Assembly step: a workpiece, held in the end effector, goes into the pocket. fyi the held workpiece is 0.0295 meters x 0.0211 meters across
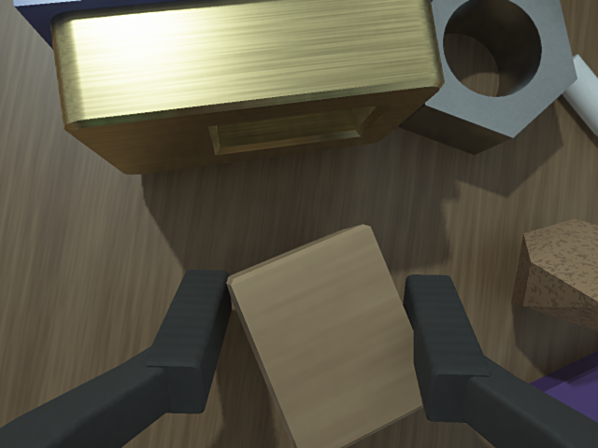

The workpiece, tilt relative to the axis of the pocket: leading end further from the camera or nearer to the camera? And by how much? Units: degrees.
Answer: 3 degrees nearer
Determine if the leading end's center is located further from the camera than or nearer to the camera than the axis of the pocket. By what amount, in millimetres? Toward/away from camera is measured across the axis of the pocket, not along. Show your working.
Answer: Leading end at (291, 252), pocket at (294, 132)
Gap along the axis ≈ 23.7 mm
Pushed straight in, it lands at (274, 142)
Its miss has a component of 7.0 px further from the camera
Scale that way ≈ 1.07 px/mm
Offset = 7.0 / 1.07 = 6.5 mm
Final answer: 6.5 mm further
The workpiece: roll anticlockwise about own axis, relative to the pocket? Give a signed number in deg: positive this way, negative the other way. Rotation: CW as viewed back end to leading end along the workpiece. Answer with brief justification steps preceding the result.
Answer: Across its leading end, its midline runs from (230, 277) to (348, 227)
Matched to the pocket, that would run from (230, 277) to (350, 227)
So it's rolled about 5° clockwise
Final answer: -5
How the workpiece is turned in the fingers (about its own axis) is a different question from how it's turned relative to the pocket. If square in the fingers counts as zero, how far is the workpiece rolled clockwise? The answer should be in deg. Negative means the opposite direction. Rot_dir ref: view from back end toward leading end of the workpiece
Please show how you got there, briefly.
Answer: Across its leading end, its midline runs from (230, 277) to (348, 227)
Square in the fingers, that would run from (231, 276) to (351, 227)
So it's rolled about 15° clockwise
Final answer: 15
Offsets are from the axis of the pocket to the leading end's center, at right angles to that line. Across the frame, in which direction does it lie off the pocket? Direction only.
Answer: left
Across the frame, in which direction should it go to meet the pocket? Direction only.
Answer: right
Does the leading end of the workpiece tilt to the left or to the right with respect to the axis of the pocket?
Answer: Left
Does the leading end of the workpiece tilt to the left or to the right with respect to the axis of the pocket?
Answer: Left
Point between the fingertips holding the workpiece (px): (316, 293)
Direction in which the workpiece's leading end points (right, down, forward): [-0.38, -0.93, 0.00]
